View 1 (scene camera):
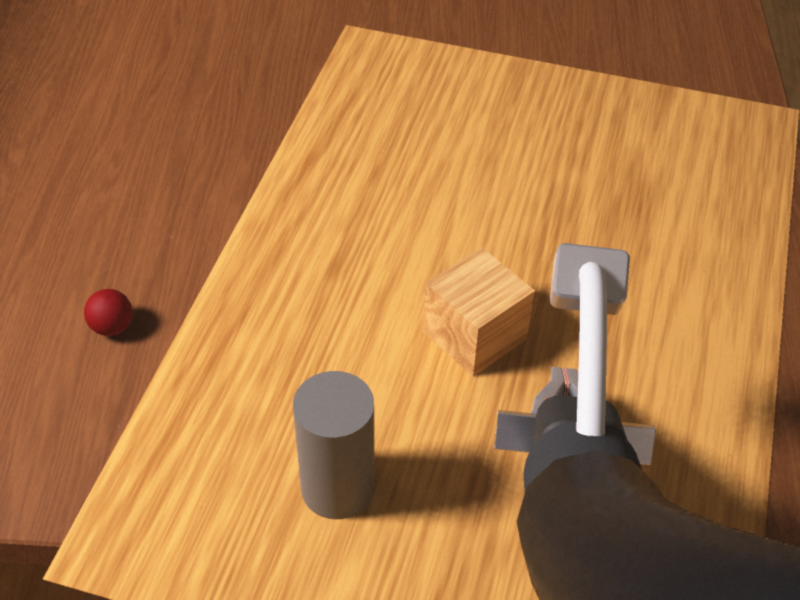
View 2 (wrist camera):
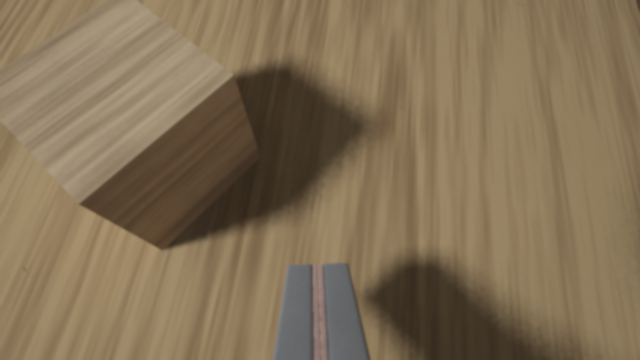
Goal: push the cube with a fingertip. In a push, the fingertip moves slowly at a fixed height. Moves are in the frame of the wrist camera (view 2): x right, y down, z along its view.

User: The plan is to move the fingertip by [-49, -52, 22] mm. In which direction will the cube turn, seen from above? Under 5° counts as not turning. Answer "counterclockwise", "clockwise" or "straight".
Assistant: counterclockwise
